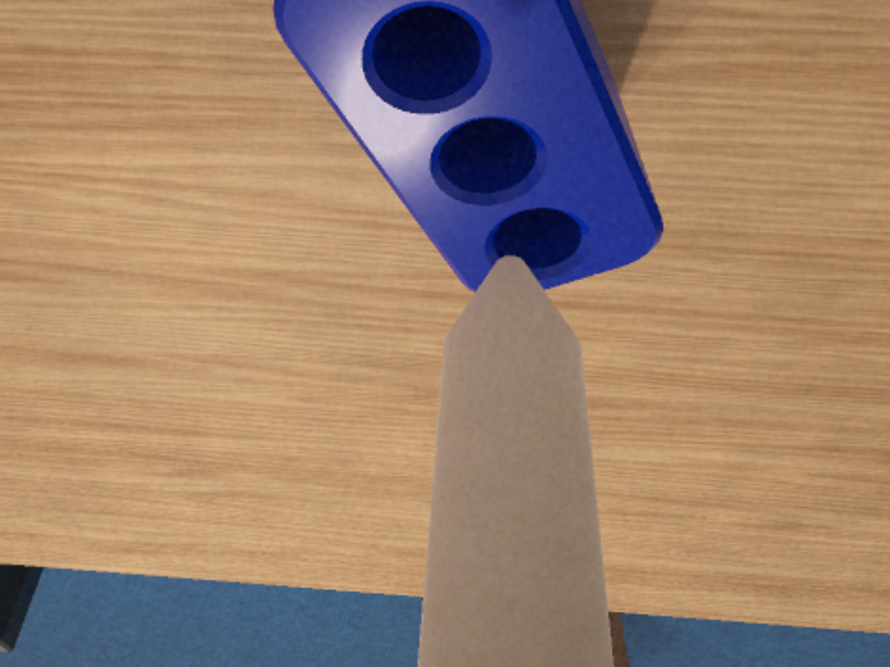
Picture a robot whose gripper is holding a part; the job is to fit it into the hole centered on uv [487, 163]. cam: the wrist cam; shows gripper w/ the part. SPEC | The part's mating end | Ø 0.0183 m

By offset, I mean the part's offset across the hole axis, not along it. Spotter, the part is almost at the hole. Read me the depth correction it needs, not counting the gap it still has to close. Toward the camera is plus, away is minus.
-9 mm
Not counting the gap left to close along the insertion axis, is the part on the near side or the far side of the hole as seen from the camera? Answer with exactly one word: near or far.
near
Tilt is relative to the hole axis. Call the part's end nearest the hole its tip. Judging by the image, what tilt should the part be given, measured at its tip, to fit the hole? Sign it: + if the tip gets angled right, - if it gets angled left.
-4°
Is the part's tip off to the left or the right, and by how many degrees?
The right, 4°
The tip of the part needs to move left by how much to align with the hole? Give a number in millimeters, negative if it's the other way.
2
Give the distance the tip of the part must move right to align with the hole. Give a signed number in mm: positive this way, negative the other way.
-2
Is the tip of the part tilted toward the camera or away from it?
away
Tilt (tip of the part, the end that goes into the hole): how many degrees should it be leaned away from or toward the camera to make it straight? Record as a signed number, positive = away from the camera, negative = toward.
-4°
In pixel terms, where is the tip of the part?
(510, 266)
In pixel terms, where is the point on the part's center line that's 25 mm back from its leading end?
(511, 406)
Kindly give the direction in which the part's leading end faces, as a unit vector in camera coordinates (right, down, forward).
[0.15, -0.65, 0.74]
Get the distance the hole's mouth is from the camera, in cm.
14.3 cm
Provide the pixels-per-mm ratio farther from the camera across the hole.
3.9
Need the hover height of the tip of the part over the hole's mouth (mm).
36
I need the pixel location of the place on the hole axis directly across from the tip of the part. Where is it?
(502, 306)
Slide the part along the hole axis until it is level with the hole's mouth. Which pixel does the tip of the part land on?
(493, 124)
